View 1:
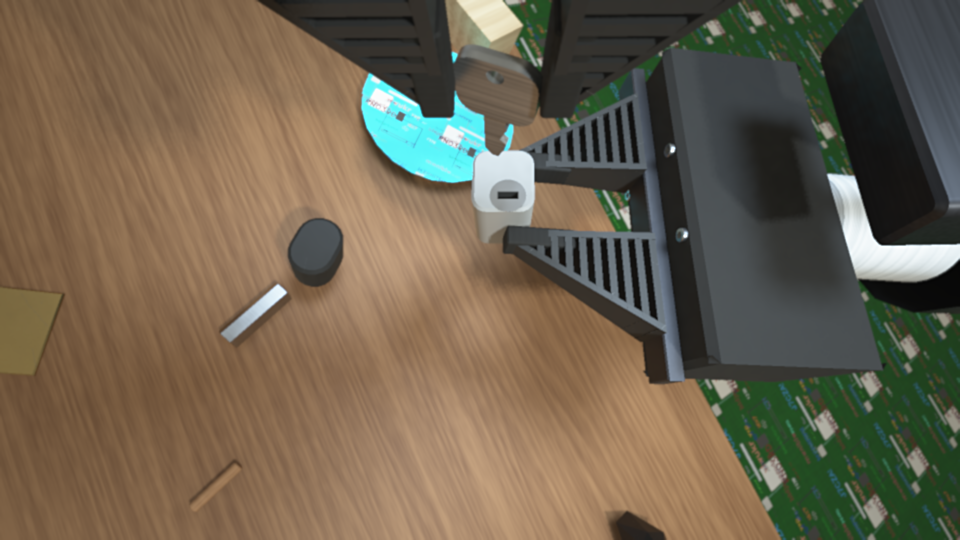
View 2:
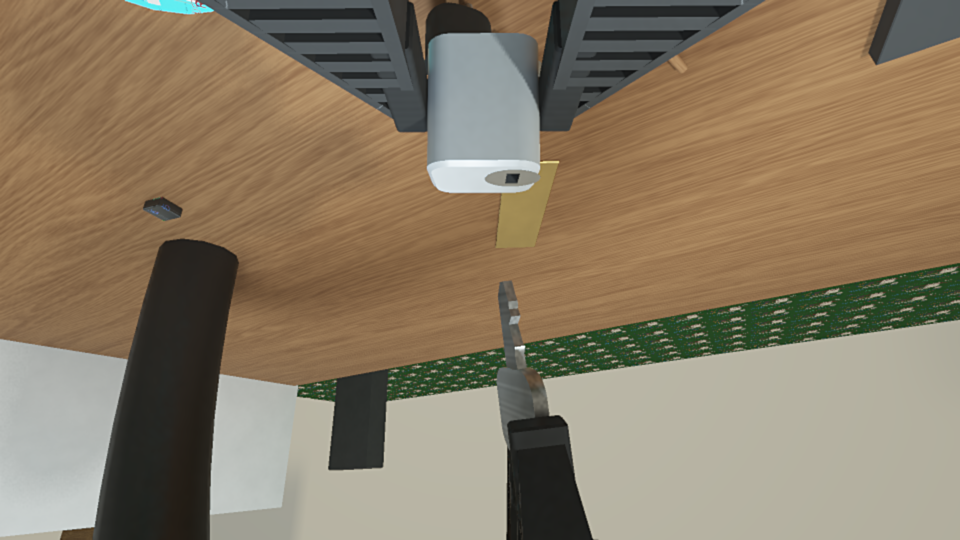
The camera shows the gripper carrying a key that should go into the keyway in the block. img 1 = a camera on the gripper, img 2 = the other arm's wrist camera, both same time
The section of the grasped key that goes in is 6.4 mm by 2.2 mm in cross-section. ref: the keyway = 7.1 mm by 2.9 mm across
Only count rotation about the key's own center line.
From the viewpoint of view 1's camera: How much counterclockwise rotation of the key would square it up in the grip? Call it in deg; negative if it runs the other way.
+19.7

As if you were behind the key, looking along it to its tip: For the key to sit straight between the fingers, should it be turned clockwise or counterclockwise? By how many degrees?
19.7 degrees counterclockwise

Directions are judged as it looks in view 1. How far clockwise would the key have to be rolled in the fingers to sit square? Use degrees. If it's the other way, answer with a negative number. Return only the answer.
-19.7

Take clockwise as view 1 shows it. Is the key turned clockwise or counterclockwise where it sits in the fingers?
clockwise
